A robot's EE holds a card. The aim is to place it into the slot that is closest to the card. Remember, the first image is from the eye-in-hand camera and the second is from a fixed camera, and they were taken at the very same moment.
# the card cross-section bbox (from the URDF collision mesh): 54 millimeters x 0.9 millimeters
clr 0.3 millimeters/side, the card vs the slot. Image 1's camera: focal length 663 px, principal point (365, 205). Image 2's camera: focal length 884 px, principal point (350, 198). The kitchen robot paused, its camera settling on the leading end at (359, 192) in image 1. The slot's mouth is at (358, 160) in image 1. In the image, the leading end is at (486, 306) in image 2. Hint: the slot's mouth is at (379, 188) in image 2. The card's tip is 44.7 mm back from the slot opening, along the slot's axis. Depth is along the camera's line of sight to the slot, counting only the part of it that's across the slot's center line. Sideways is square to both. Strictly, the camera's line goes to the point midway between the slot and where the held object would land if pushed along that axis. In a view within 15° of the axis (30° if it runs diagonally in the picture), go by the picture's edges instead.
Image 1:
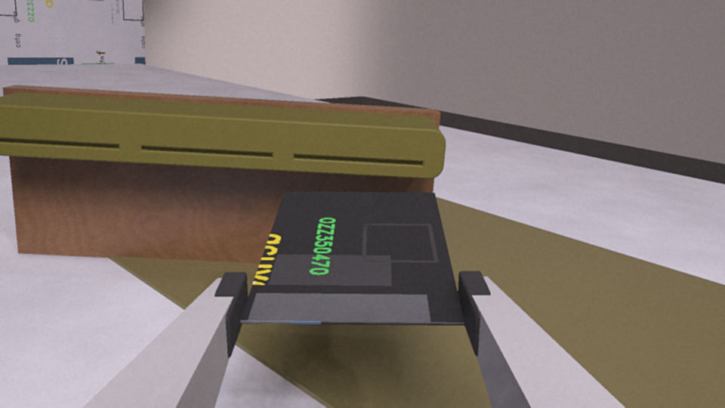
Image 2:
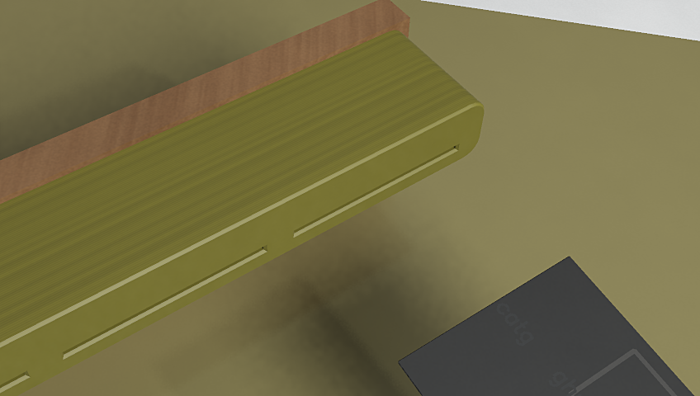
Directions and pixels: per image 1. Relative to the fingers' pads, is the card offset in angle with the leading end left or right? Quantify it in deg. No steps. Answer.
right, 2°

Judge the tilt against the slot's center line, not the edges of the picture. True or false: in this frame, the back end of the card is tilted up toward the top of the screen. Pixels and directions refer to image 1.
False

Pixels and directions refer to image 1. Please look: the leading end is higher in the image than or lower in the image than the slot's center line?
lower

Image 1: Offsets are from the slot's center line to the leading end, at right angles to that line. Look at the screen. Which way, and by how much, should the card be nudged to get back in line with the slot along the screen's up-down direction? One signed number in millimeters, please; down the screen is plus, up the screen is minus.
-2 mm

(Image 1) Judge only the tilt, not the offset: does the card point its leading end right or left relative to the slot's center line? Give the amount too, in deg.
right, 2°

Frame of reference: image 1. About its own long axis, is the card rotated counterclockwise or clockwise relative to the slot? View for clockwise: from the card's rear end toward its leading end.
counterclockwise

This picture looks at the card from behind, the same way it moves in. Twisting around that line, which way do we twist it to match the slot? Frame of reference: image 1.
Clockwise.
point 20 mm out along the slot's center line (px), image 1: (359, 171)
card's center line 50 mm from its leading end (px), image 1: (356, 255)
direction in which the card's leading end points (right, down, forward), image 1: [0.01, -0.38, 0.92]
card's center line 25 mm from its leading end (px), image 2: (552, 387)
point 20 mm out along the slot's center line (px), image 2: (425, 236)
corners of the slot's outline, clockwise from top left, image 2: (298, 230), (455, 147), (454, 151), (298, 233)
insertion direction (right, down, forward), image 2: [-0.58, -0.63, 0.52]
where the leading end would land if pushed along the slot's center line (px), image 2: (379, 193)
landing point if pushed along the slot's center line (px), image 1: (358, 165)

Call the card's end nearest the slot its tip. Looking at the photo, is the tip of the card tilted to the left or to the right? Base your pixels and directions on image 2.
To the right.
